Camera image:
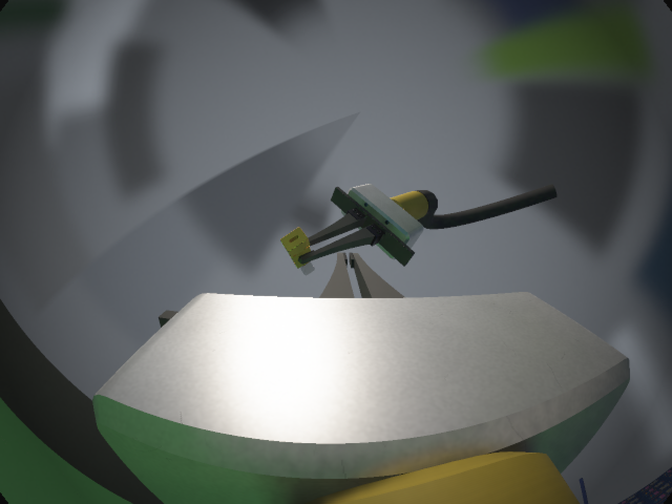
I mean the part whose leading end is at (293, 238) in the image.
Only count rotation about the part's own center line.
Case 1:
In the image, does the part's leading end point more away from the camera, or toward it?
Toward
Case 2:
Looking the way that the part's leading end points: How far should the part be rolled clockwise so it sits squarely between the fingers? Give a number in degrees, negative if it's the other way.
+6
